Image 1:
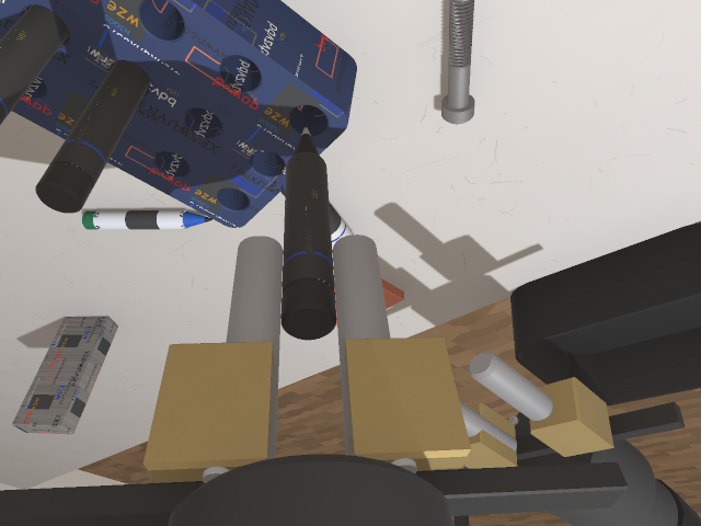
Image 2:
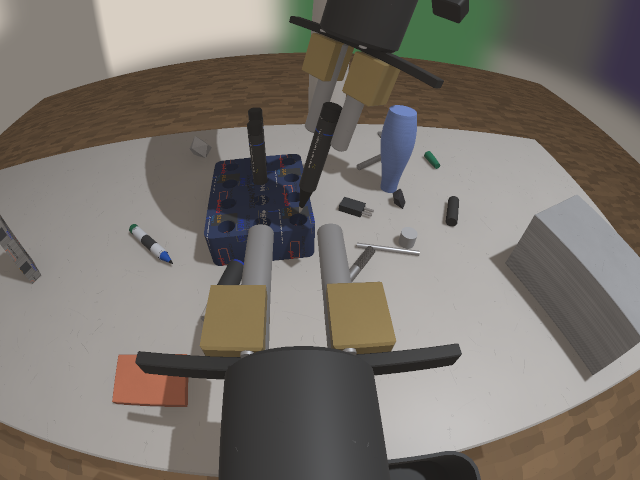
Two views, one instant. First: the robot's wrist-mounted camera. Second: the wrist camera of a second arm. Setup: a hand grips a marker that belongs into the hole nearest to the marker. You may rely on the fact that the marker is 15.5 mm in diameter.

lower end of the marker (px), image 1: x=305, y=129
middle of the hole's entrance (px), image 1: x=308, y=122
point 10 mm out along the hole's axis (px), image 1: x=304, y=137
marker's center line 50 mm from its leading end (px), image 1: x=307, y=199
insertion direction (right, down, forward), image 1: [0.10, -0.79, 0.60]
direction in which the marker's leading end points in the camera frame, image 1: [-0.07, -0.68, 0.73]
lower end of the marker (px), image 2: x=299, y=212
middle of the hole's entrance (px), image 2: x=298, y=218
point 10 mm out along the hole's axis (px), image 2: x=297, y=210
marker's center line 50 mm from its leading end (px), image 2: x=313, y=168
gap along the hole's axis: 7 mm
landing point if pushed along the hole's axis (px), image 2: x=299, y=217
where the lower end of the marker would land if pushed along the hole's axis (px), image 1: x=308, y=118
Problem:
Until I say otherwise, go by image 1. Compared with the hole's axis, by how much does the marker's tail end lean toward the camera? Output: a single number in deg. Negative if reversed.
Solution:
12
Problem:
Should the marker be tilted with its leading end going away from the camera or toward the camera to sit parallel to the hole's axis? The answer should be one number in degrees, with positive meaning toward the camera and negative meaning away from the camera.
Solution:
12
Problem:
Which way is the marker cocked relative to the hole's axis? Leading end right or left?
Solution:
left
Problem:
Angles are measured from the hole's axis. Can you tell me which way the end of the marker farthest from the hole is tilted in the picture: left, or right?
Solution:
Right
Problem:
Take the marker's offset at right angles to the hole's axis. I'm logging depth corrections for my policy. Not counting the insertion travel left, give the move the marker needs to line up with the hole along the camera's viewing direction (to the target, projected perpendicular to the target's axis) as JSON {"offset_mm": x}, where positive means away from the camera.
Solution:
{"offset_mm": 2}
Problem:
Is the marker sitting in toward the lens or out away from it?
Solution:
in
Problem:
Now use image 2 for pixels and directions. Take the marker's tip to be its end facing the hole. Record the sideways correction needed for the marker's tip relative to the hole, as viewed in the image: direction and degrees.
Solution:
Right, 14°
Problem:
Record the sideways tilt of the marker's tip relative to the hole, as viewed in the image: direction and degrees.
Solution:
Left, 14°
